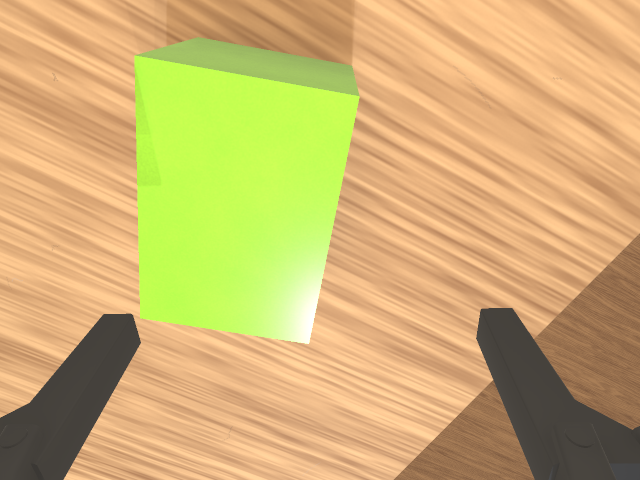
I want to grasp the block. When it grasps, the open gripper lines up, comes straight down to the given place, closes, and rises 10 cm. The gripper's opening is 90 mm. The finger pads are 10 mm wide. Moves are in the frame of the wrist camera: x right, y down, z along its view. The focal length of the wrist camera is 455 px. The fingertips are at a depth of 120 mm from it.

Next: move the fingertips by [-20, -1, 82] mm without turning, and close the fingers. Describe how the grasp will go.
It slips out as the fingers close.

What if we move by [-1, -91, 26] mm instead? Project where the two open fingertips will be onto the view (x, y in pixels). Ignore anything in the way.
[166, 34] and [446, 22]

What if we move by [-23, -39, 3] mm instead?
[57, 186] and [386, 177]

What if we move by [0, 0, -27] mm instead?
[83, 355] and [526, 350]

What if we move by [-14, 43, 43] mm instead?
[147, 423] and [396, 422]

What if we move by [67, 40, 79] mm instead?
[360, 384] and [568, 382]

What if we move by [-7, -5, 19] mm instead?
[138, 300] and [431, 295]

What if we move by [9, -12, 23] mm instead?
[193, 277] and [481, 272]
